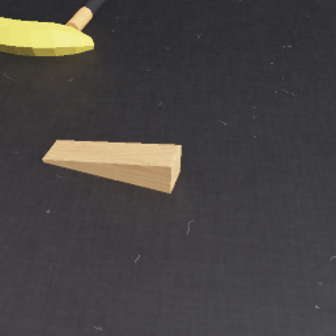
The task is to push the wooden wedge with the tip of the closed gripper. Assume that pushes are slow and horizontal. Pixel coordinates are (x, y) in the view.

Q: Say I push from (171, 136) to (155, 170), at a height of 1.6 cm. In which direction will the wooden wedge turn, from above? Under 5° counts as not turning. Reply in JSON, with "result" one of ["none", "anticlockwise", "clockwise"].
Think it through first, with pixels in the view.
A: In the view, it goes mostly down.
The center of mass is at (126, 162). Projected to the push's height, it's at (126, 155).
The push's line passes right of the center of mass.
Pushing down, right of the center of mass, turns it clockwise.
Answer: {"result": "clockwise"}
